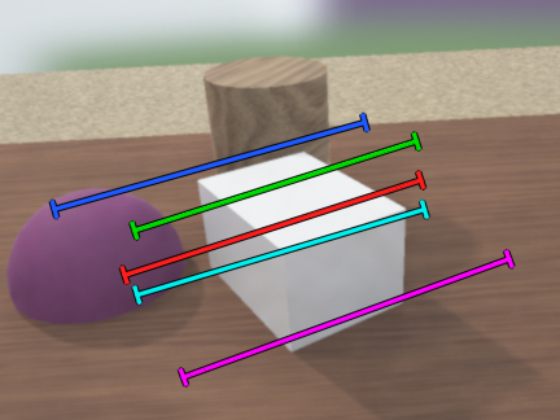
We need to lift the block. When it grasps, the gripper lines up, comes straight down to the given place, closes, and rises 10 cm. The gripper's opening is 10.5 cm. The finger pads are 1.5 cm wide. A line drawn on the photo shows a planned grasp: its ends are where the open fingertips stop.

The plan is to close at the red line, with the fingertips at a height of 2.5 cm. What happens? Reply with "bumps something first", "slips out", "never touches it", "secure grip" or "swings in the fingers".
secure grip
